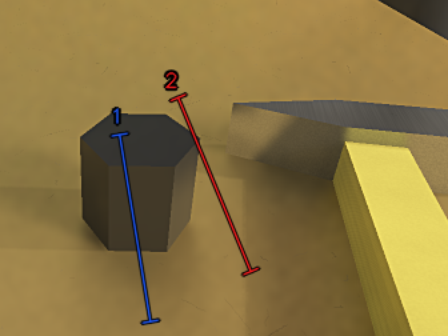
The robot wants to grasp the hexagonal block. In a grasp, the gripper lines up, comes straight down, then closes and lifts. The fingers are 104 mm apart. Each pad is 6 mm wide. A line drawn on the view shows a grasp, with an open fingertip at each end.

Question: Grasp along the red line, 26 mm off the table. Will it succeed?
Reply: No
